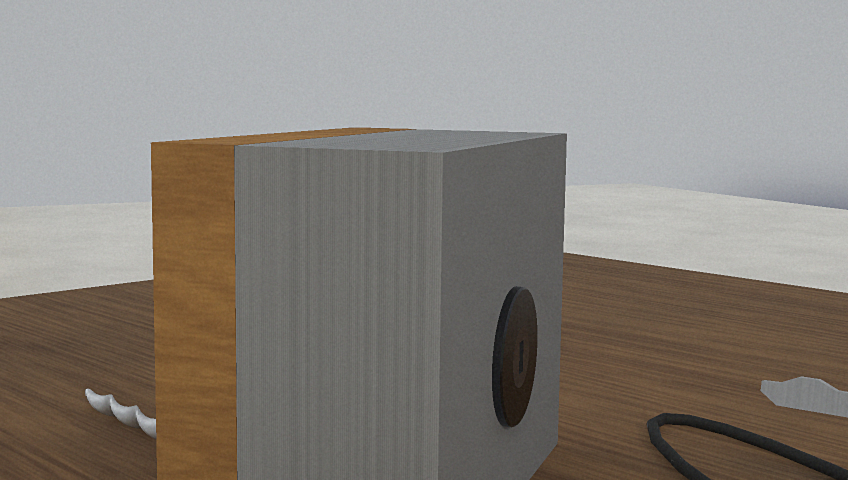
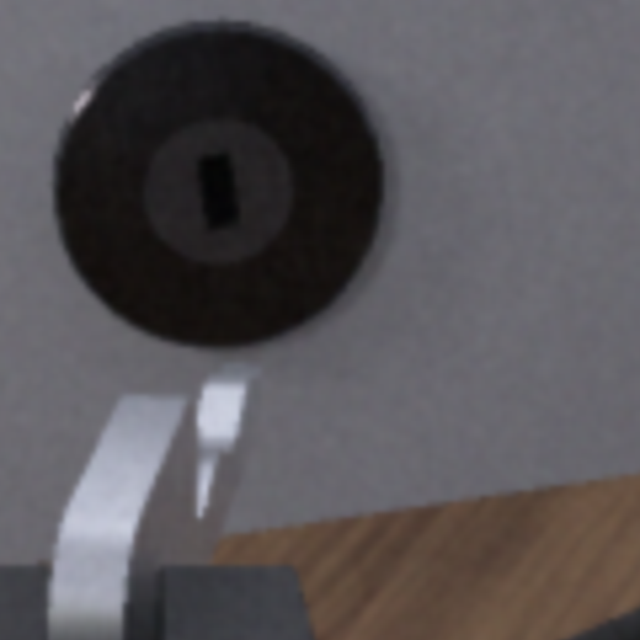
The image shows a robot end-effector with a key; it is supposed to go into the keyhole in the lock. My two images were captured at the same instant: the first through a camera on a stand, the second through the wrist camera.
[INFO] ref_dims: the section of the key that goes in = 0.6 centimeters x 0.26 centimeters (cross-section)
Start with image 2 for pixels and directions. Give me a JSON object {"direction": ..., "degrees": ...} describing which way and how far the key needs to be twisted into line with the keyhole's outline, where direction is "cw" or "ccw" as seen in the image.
{"direction": "ccw", "degrees": 9}
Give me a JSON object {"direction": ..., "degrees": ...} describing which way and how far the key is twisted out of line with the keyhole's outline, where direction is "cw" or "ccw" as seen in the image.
{"direction": "cw", "degrees": 9}
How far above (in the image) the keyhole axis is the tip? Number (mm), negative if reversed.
-1
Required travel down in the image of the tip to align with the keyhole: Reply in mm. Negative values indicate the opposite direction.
-1
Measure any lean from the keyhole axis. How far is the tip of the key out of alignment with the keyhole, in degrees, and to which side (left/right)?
10 degrees, right
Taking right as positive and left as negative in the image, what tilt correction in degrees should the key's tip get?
-10°
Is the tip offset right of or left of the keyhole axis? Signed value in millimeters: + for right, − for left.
0
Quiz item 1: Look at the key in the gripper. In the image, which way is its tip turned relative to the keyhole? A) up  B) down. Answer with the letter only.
A
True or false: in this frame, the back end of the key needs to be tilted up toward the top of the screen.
True
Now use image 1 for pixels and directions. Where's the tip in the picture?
x=762, y=385
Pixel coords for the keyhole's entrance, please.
x=520, y=357
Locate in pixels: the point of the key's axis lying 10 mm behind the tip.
x=820, y=394
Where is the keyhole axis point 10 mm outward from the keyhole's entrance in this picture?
x=571, y=361
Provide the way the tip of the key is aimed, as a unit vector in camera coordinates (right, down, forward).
[-0.86, -0.10, 0.49]
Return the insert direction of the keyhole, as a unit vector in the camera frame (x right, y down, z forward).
[-0.94, -0.06, 0.33]
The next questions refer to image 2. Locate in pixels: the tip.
x=243, y=376
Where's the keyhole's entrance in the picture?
x=218, y=191
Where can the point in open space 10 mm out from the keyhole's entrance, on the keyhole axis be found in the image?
x=223, y=224
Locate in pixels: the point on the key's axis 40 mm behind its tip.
x=144, y=634
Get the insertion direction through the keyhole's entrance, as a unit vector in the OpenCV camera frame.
[0.00, -0.40, 0.92]
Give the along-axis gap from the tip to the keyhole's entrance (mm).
45 mm
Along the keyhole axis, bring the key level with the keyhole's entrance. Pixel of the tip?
x=219, y=203
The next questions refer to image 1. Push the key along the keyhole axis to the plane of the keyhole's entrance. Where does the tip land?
x=520, y=362
